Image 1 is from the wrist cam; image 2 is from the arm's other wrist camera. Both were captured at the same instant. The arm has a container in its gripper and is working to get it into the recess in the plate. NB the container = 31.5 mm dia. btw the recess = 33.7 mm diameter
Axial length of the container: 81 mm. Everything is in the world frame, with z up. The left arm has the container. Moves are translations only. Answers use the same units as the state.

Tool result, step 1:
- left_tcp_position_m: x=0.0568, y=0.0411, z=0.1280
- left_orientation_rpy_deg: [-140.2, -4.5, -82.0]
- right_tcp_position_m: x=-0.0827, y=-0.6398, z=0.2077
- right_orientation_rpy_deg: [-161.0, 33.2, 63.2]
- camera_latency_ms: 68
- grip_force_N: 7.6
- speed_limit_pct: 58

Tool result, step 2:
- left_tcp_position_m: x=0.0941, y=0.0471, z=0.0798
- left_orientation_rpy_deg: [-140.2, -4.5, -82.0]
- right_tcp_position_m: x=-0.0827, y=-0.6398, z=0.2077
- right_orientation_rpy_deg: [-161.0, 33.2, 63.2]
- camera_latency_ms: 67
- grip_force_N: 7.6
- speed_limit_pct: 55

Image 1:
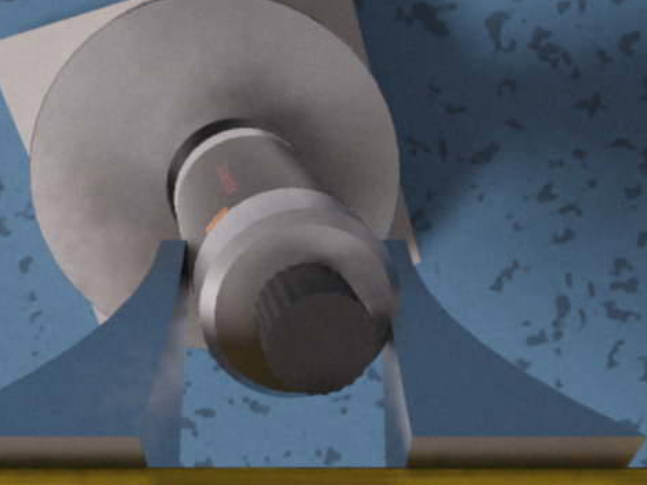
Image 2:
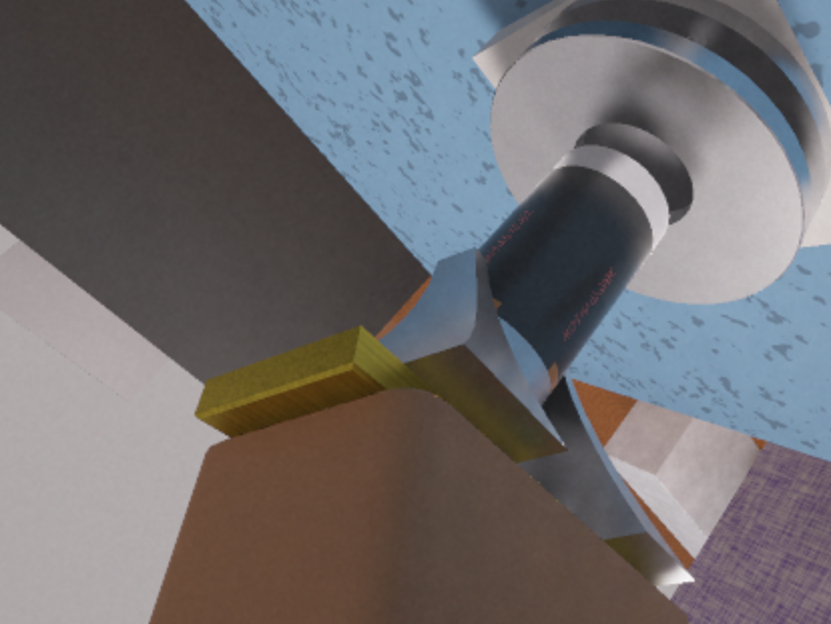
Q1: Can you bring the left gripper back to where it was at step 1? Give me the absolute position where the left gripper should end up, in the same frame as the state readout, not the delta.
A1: x=0.0568, y=0.0411, z=0.1280
